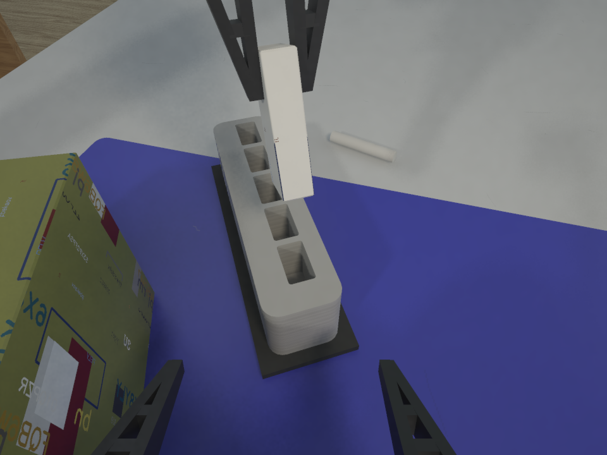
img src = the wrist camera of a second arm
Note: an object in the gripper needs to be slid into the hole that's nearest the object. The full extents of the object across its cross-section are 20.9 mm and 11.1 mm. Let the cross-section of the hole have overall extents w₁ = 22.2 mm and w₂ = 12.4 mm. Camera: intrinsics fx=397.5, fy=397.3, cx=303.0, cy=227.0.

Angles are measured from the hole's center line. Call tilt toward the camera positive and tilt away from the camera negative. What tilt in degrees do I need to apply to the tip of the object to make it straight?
-20°
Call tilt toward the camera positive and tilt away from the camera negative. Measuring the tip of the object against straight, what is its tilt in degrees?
+20°
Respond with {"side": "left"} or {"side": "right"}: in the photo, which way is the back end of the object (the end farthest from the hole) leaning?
{"side": "left"}
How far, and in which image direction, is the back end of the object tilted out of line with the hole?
5° to the left
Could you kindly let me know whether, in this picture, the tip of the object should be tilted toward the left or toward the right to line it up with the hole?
The tip should be tilted toward the left.
